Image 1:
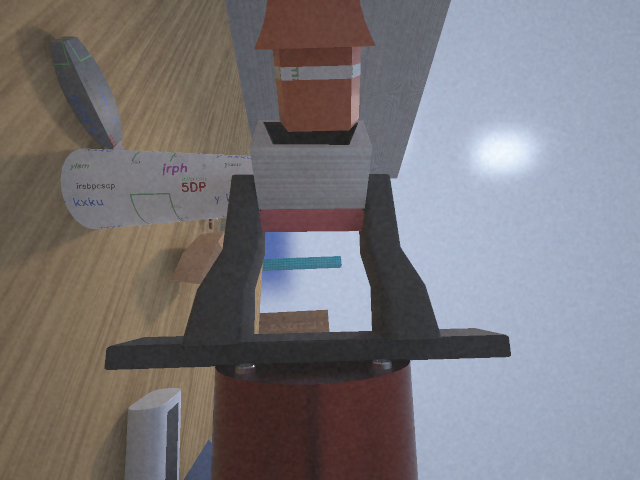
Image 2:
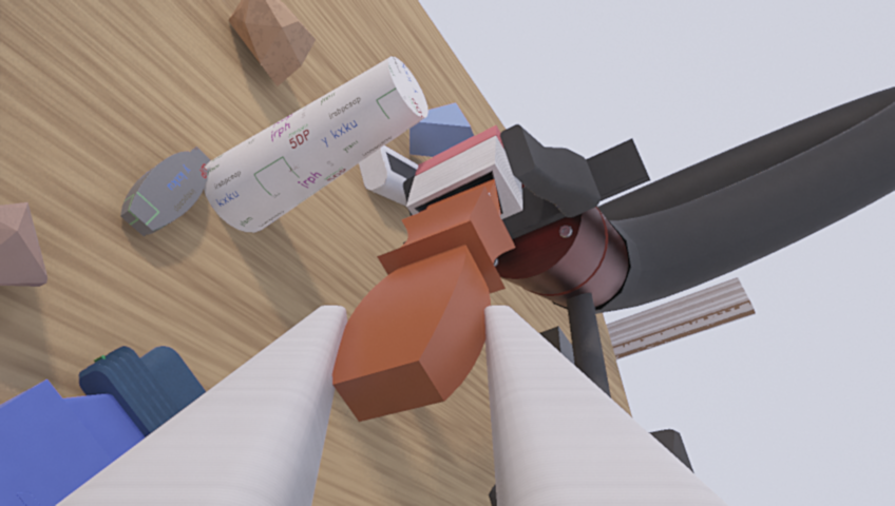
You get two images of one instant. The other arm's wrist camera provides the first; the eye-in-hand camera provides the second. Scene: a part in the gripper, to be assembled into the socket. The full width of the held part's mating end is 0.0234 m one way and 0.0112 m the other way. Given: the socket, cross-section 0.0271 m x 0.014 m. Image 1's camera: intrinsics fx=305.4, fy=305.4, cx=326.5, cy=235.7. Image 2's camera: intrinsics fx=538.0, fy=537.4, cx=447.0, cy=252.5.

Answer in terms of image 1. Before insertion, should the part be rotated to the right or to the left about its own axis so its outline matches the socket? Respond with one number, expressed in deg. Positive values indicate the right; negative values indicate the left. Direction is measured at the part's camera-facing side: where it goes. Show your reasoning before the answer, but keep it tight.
Across its tip, its midline runs from [280, 127] to [357, 125]
Matched to the socket, that would run from [280, 128] to [356, 125]
So it's rolled about 2° to the left
So: +2

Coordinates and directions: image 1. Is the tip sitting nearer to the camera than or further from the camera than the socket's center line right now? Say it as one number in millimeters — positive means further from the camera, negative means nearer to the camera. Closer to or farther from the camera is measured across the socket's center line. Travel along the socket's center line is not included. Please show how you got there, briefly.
Image 1: tip at [318, 126], socket at [311, 132]
Image 2: tip at [469, 207], socket at [464, 208]
Let g be the gap along the axis, d the offset away from image 1's camera, and s the offset to the right in image 1
s ≈ 2.2 mm
In image 1 it looks 1.6 mm out along the axis: 0.92 g + 0.39 d - 0.01 s = 1.6
In image 2 it looks -0.5 mm out along the axis: 0.53 g - 0.7 d - 0.49 s = -0.5
Solving: g = 1.6 mm, d = 0.4 mm
So: +0.4

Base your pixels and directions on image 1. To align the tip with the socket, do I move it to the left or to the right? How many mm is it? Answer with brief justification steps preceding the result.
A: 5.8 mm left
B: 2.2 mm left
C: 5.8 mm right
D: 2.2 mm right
Tip at [318, 126], socket at [311, 132]
Gap along the axis ≈ 1.6 mm
Pushed straight in, it lands at [318, 132]
Its miss has a component of 7.6 px to the right
Scale that way ≈ 3.52 px/mm
Offset = 7.6 / 3.52 = 2.2 mm
So: B

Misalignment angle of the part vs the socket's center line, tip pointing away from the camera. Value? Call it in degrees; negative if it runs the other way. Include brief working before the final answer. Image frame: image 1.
If it were straight, the part would be seen about 68° from end-on
It's seen about 78° from end-on
Its rear end leans 78 - 68 = 10° further from the camera, so its tip points nearer to the camera
So: -10

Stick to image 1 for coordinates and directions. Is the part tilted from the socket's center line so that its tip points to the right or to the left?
right

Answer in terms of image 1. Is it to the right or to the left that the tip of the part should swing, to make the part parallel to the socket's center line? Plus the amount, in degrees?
left, 2°

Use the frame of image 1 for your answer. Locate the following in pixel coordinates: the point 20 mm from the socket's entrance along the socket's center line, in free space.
[310, 51]

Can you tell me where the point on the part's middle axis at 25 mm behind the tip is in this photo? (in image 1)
[314, 17]

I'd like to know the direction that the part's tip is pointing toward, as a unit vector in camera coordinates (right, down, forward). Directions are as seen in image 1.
[0.02, 0.85, 0.52]

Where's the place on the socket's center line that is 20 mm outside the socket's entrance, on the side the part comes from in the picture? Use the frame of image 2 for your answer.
[459, 244]

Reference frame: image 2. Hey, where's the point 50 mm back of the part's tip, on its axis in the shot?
[432, 291]

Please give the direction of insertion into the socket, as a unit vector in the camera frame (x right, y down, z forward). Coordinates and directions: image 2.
[0.09, -0.59, 0.80]

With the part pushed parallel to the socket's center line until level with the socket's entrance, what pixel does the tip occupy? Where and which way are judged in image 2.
[469, 204]

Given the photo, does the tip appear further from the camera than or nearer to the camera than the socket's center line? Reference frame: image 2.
nearer

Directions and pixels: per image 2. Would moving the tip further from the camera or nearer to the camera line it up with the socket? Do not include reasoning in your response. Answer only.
further
